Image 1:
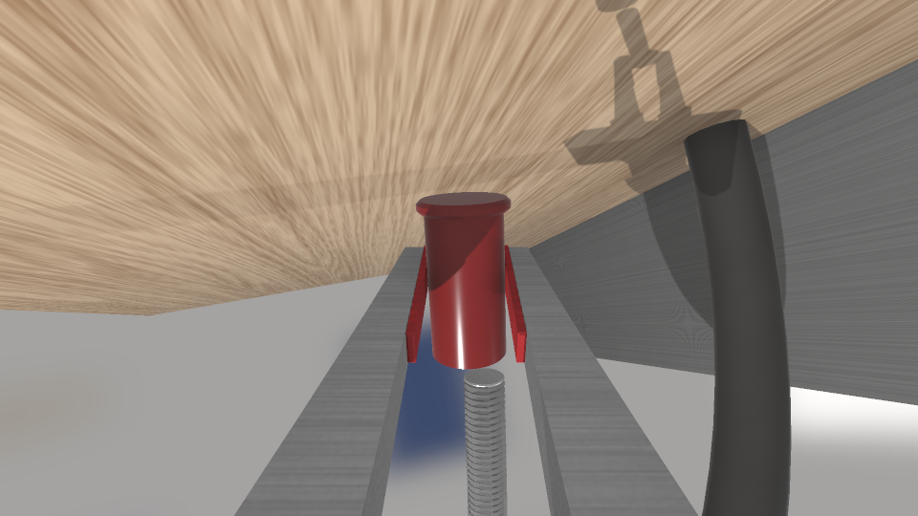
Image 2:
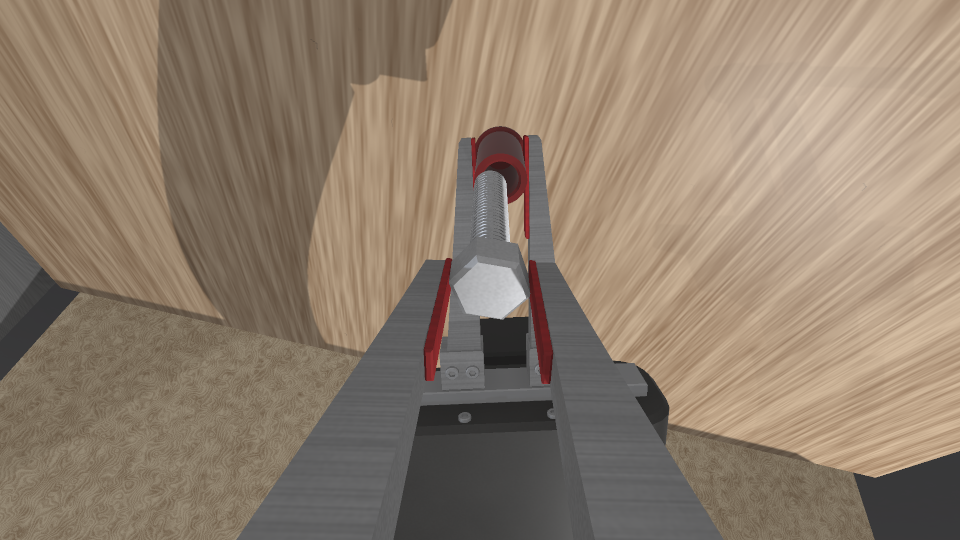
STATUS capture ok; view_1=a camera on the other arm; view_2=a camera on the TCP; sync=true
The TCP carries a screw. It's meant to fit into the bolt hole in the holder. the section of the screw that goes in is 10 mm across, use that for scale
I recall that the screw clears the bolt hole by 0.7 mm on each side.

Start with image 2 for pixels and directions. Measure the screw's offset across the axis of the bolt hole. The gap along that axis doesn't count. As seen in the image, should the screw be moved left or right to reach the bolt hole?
Right

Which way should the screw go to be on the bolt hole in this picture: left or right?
right

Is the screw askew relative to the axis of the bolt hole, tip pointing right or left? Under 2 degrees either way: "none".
none

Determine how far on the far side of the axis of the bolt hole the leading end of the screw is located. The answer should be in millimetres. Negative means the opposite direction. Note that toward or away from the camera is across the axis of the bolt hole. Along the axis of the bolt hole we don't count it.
-0.7

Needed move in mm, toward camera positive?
-0.7 mm

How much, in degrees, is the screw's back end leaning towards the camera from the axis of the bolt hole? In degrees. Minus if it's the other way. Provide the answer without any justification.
-7

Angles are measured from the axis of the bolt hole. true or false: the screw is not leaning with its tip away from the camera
true
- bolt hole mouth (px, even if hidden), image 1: [469, 350]
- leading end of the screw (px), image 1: [484, 375]
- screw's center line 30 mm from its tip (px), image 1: [487, 490]
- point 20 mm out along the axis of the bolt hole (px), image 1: [472, 424]
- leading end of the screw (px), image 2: [490, 185]
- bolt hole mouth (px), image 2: [500, 179]
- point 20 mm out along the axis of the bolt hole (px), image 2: [501, 201]
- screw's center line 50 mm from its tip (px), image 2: [490, 281]
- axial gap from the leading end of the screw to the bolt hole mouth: 7.2 mm
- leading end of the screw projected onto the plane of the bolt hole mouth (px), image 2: [490, 177]
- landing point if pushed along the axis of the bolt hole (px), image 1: [483, 348]
